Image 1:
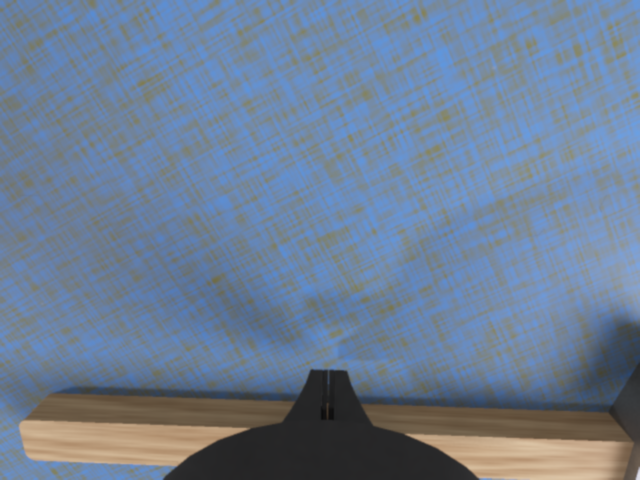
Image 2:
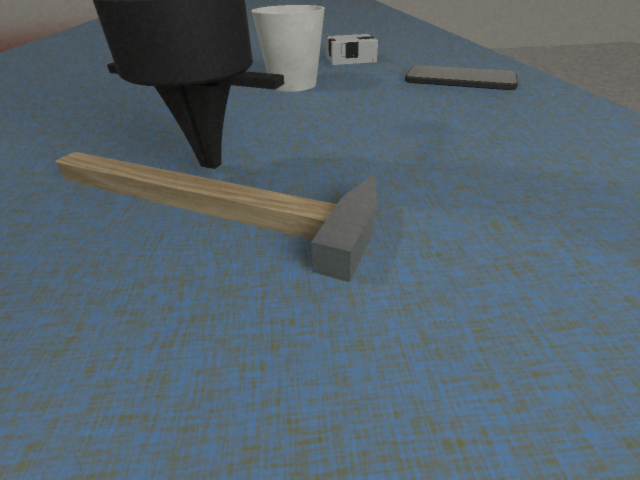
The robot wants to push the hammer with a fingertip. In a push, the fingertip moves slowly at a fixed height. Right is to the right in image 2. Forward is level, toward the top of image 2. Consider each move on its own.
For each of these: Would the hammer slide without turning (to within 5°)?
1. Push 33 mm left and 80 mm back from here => No.
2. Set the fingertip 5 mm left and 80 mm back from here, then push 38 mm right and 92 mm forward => No.
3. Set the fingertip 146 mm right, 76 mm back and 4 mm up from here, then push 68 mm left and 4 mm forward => Yes.
